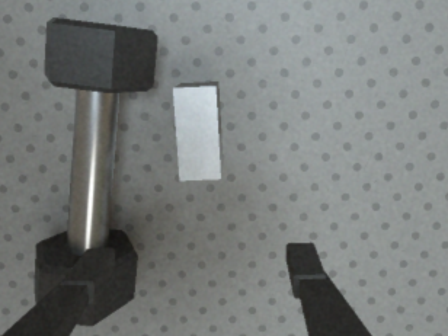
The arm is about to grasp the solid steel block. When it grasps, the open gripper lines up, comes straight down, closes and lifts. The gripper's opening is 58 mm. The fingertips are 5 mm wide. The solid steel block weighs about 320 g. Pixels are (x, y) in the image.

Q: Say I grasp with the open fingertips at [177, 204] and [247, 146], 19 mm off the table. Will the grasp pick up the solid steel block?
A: No.
